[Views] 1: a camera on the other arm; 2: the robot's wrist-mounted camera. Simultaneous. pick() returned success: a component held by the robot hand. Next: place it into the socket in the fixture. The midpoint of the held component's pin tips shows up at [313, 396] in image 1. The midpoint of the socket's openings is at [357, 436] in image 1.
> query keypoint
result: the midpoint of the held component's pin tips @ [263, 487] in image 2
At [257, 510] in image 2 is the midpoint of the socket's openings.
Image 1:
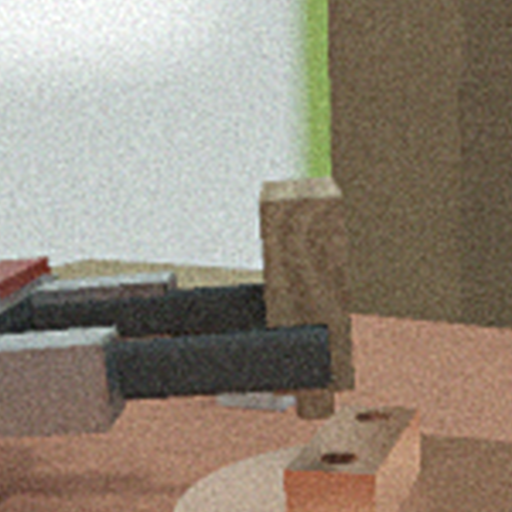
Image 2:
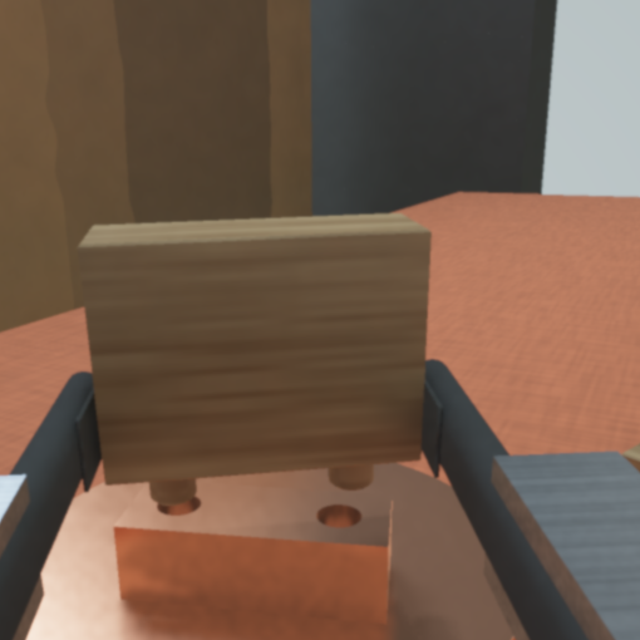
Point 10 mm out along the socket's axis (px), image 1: [356, 396]
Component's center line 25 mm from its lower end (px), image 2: [259, 367]
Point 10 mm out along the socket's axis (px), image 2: [256, 467]
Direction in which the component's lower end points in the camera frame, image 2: [0.02, 0.94, 0.34]
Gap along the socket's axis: 10.5 mm
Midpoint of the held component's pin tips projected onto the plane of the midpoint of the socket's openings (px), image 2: [264, 535]
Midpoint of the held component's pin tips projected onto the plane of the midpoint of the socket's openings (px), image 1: [315, 438]

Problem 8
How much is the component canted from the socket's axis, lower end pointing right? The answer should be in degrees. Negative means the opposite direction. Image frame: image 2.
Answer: 0

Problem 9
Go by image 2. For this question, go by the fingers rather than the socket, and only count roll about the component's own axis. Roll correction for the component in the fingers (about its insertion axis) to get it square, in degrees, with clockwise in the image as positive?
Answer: 4°

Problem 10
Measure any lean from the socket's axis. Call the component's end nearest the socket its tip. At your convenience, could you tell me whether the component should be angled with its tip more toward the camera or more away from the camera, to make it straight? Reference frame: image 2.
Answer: Toward

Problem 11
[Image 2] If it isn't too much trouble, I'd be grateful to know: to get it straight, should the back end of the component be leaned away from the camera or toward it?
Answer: Away

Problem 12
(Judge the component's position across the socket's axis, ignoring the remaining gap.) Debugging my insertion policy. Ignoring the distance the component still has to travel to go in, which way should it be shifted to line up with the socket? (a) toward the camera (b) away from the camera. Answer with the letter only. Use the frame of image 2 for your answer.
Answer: b

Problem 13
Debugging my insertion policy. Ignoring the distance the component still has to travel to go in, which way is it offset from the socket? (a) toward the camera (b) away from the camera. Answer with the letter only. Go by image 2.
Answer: a

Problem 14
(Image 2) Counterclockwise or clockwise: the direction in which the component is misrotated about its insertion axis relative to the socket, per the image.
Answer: counterclockwise

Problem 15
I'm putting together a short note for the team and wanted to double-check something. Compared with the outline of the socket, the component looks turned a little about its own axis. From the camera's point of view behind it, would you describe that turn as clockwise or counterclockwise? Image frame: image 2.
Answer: Counterclockwise

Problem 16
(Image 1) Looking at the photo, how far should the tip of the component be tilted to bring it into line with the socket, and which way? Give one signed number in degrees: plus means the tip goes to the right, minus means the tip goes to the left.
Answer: -3°

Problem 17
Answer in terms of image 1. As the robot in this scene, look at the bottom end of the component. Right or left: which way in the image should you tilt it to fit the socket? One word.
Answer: left
